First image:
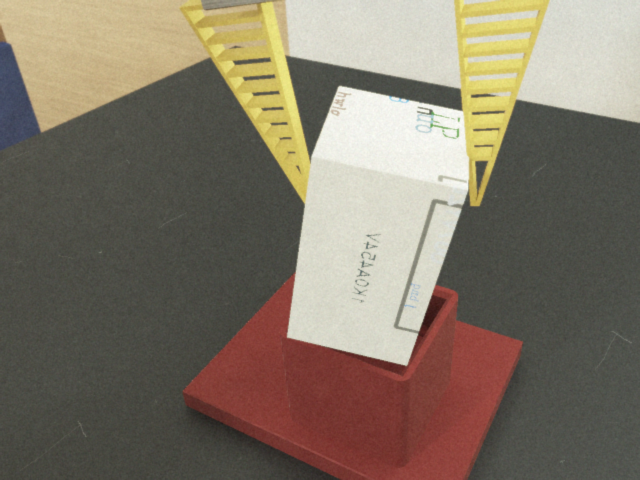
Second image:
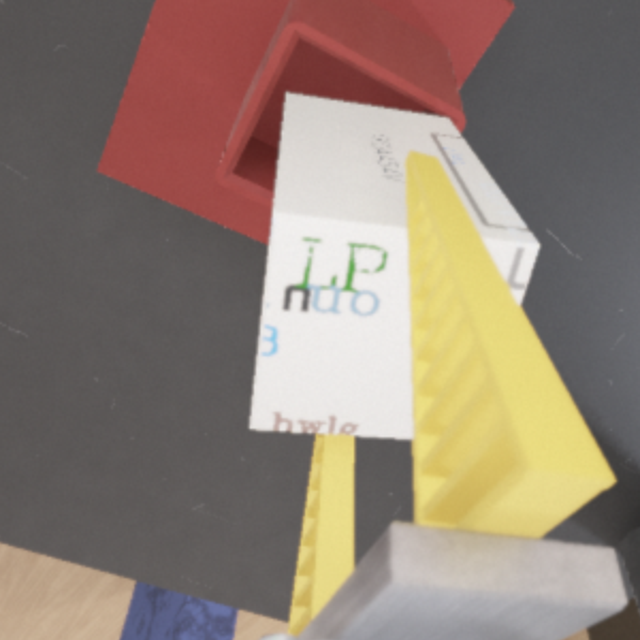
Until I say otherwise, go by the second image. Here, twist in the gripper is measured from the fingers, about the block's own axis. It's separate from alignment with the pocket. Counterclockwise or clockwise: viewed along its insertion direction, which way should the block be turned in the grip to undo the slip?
It should be turned clockwise in the grip.
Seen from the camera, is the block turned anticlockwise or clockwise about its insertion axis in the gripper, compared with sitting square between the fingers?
Anticlockwise
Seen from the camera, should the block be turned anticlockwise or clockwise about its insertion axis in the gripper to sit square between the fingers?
Clockwise
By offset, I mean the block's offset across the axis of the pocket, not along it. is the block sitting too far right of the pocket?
yes
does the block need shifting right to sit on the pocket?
no
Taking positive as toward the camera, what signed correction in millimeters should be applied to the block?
+5.9 mm
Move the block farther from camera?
No
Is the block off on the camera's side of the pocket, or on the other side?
the other side
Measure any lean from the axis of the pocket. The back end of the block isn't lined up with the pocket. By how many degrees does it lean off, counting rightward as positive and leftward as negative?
+5°
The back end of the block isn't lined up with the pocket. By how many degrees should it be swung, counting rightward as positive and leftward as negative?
-5°
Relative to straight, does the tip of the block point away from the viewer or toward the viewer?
away
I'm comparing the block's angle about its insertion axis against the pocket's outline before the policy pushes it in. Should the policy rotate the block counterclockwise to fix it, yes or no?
No.
